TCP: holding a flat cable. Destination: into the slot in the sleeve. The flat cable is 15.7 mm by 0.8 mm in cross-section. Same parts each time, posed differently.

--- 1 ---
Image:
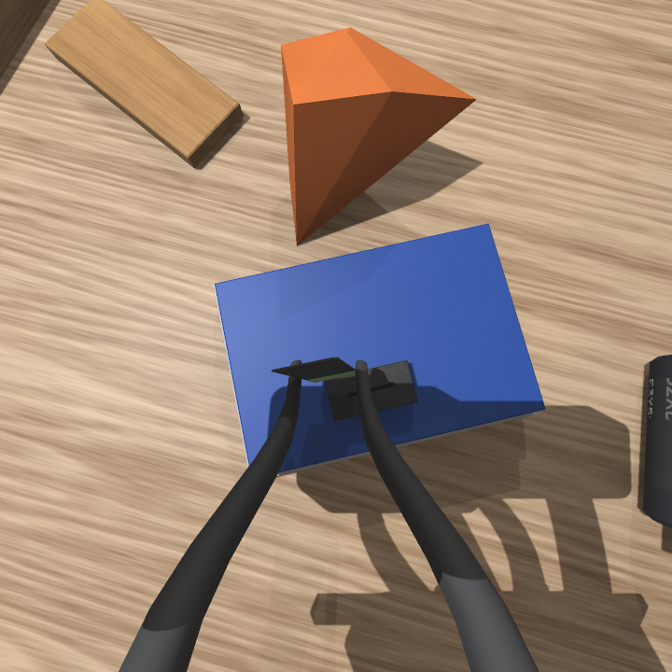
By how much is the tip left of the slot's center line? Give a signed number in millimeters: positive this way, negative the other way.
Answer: 11.9
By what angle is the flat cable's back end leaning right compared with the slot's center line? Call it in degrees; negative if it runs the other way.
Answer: -12
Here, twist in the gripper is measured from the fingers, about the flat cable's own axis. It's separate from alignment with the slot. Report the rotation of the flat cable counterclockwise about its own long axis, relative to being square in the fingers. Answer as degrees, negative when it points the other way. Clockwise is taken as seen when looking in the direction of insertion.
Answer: 10
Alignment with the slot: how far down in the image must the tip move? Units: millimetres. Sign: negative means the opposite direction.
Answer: 4.5

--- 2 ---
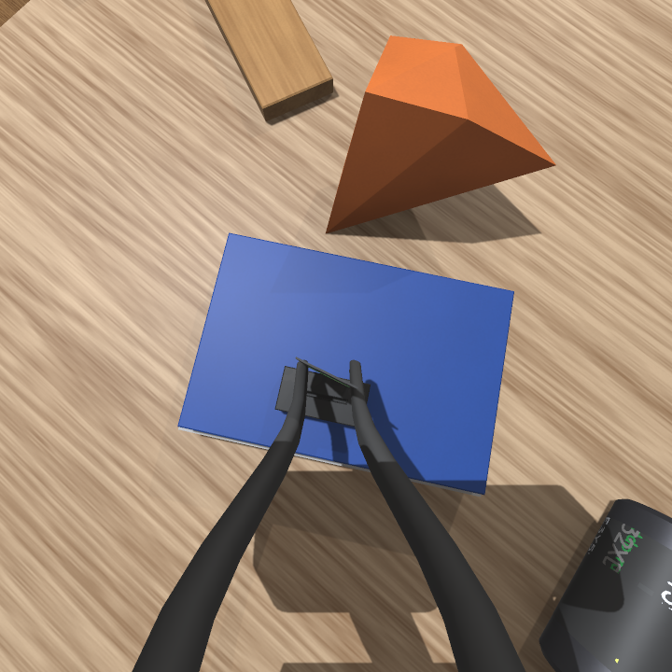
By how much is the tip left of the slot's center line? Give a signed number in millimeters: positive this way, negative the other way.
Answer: -1.4
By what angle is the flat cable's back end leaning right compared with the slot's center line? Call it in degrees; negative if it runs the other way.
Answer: 0
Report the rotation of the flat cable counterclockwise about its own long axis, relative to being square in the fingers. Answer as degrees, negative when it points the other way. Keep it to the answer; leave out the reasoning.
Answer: -26
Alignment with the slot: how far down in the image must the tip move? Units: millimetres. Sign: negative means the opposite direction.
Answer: 7.1

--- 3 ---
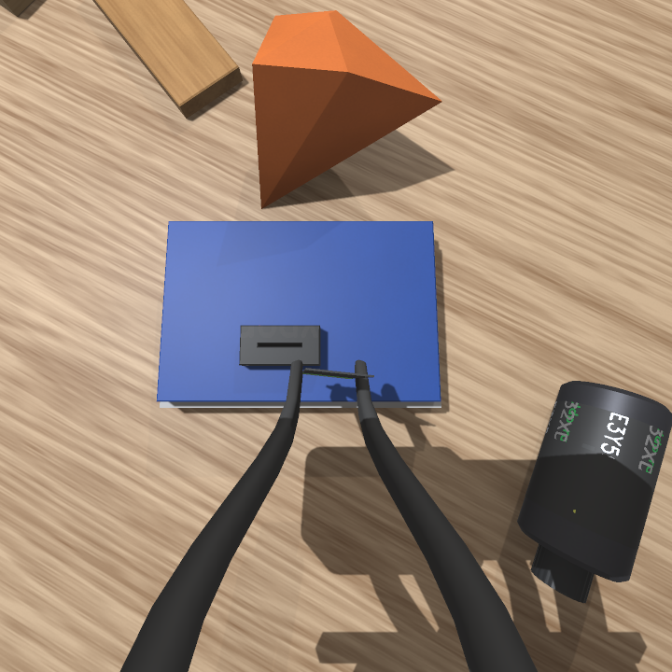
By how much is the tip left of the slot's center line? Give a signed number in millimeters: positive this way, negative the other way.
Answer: -16.9
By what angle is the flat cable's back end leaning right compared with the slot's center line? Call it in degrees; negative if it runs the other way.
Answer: 6
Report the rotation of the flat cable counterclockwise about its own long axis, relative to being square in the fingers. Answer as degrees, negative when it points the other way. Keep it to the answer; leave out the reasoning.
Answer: -6
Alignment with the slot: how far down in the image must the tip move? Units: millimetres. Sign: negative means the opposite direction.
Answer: -11.3

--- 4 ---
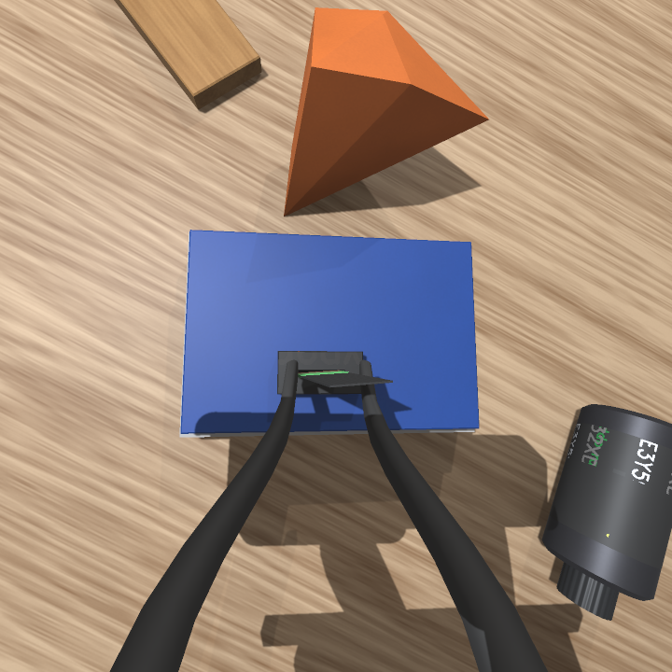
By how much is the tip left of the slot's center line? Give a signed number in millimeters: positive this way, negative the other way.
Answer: 1.7
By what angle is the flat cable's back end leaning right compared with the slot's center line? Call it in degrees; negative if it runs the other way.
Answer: 11
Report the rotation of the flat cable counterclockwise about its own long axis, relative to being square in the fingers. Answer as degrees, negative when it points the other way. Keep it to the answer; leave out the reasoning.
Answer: 2
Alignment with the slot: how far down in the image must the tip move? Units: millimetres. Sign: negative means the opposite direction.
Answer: 0.0

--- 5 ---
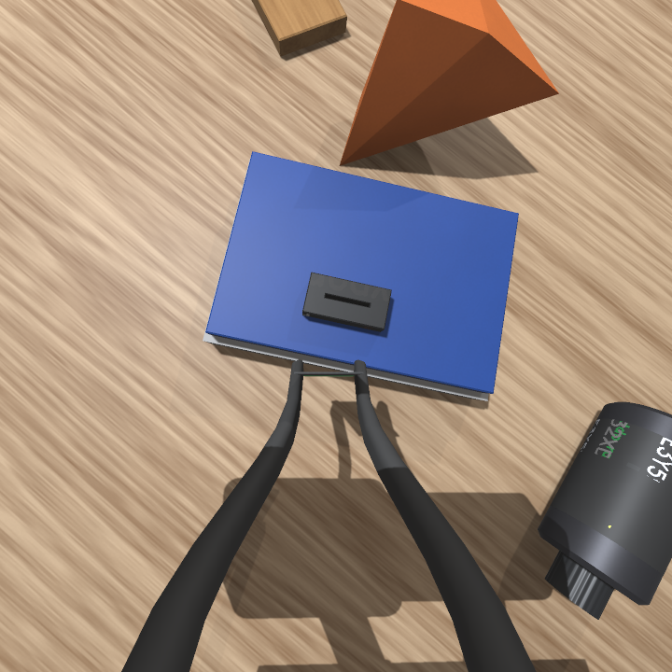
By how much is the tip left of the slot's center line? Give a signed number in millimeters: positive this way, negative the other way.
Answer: 6.9
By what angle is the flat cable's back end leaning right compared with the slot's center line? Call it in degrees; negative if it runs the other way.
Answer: -4
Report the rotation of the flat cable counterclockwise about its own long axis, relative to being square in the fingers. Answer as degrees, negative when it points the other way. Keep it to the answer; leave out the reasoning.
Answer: 0
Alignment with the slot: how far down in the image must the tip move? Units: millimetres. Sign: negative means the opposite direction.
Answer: -26.3

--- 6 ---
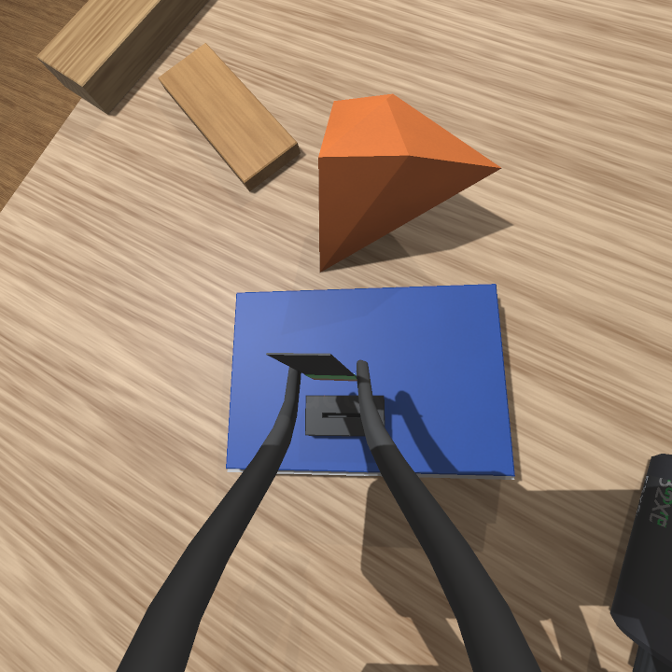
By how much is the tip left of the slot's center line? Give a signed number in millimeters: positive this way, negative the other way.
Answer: 1.2
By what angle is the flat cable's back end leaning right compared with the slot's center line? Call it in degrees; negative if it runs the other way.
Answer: -8
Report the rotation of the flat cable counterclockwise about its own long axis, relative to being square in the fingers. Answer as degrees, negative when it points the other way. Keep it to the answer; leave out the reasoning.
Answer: -4
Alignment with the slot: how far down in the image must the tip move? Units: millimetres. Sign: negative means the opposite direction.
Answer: 12.1

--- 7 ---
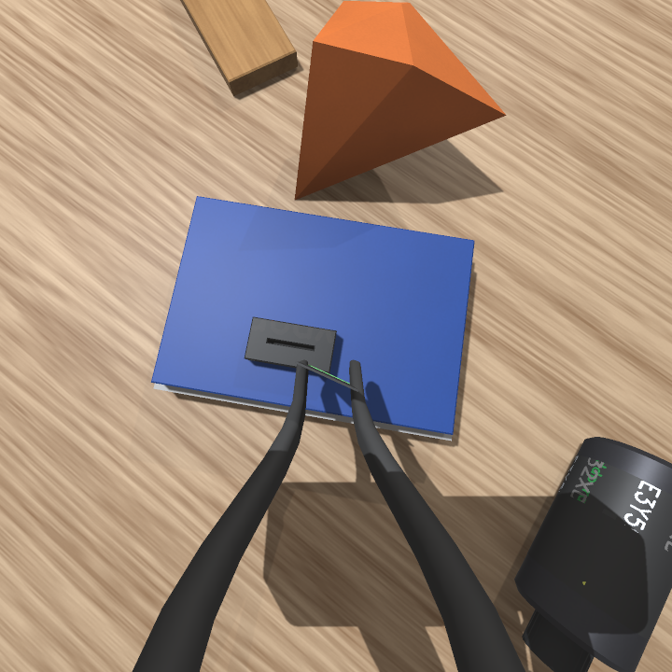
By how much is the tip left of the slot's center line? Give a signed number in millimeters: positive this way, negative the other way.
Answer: -12.9
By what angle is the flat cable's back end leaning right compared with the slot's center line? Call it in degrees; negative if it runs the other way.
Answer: 0
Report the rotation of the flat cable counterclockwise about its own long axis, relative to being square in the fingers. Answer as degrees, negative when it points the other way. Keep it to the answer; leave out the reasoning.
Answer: -24
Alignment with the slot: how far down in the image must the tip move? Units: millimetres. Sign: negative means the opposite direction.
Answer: -10.3

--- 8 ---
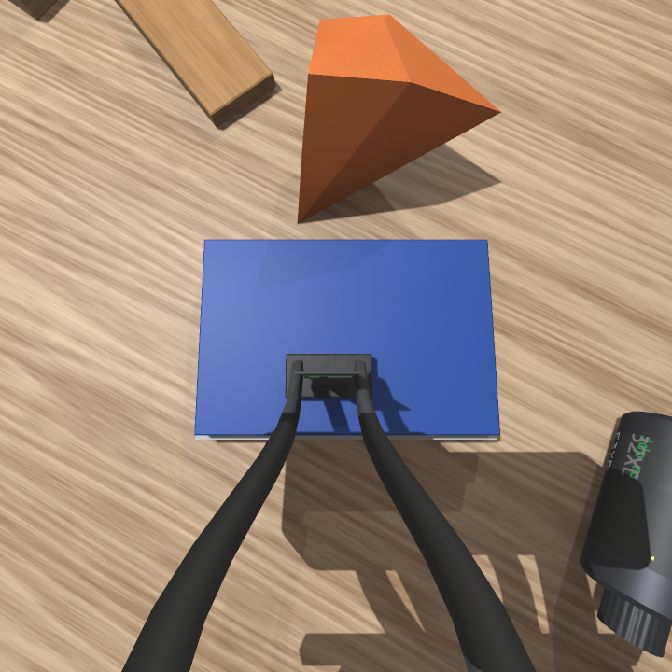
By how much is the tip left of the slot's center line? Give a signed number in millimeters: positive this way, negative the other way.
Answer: 0.0
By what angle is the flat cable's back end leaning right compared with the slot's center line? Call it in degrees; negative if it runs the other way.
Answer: 0
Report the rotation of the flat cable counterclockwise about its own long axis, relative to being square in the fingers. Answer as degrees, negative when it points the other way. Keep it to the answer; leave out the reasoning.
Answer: 0
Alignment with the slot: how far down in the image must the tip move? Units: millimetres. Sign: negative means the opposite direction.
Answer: 0.0
